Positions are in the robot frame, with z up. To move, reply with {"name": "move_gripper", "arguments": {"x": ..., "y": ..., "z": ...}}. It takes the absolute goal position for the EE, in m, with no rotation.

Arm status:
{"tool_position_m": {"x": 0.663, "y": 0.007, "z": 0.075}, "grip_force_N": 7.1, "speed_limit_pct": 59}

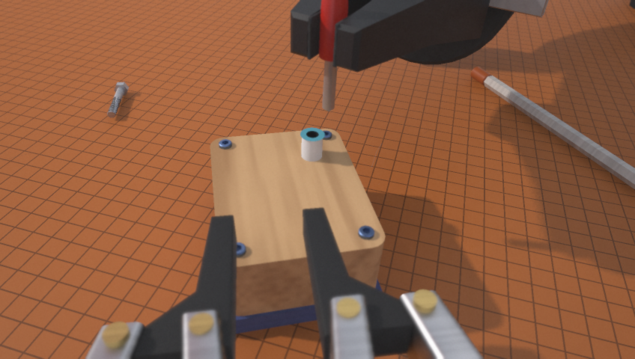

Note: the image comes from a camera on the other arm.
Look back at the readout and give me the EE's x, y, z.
{"x": 0.663, "y": 0.007, "z": 0.075}
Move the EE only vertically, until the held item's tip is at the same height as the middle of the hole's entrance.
{"name": "move_gripper", "arguments": {"x": 0.663, "y": 0.007, "z": 0.063}}
